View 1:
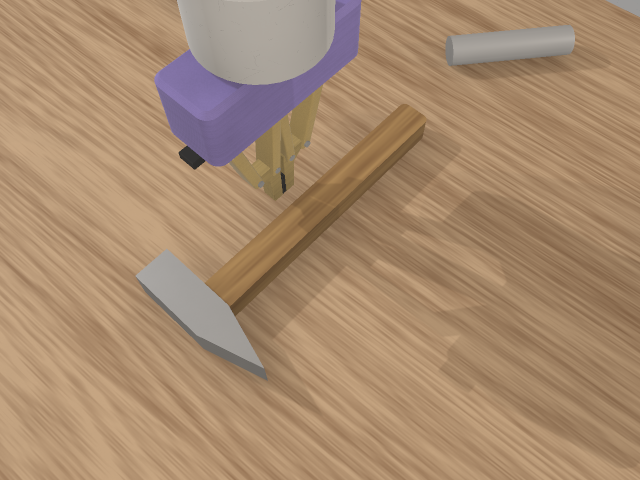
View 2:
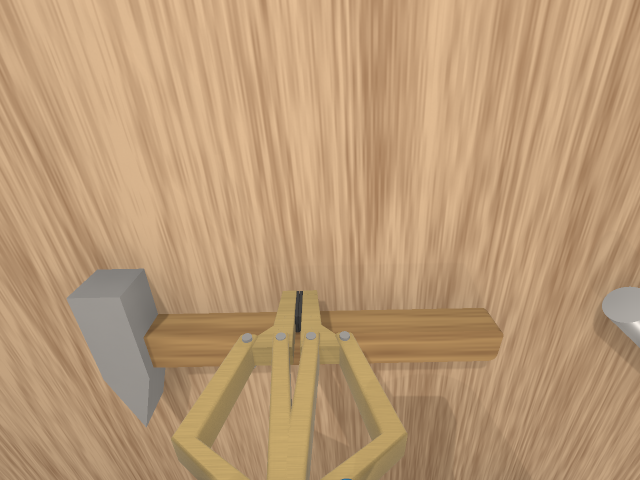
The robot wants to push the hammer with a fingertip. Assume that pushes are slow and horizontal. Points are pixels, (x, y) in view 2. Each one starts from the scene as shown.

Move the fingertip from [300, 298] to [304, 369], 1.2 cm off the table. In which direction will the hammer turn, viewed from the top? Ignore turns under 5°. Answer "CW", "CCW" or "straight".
CW

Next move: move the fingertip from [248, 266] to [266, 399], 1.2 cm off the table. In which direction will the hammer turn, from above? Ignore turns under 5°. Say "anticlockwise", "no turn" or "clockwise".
clockwise

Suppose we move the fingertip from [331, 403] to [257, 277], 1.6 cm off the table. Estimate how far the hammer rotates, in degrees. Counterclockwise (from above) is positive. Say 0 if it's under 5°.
43
